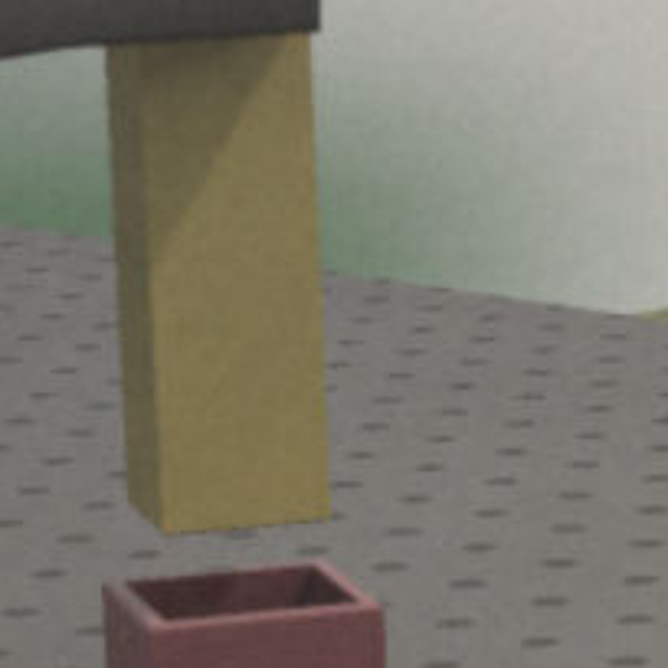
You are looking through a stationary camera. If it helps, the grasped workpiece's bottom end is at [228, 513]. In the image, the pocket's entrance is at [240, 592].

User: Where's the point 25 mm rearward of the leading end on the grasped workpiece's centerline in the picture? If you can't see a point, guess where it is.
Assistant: [218, 293]
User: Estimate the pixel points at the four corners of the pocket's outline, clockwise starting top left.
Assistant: [122, 582], [313, 564], [361, 602], [164, 622]
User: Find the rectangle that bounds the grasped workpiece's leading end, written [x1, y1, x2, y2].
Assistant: [127, 490, 331, 537]
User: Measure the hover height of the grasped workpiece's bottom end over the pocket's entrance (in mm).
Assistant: 9.1
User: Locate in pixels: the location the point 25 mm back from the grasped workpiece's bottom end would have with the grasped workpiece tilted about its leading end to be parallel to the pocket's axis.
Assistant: [219, 293]
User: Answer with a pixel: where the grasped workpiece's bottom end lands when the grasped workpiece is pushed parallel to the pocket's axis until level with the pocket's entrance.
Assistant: [231, 593]
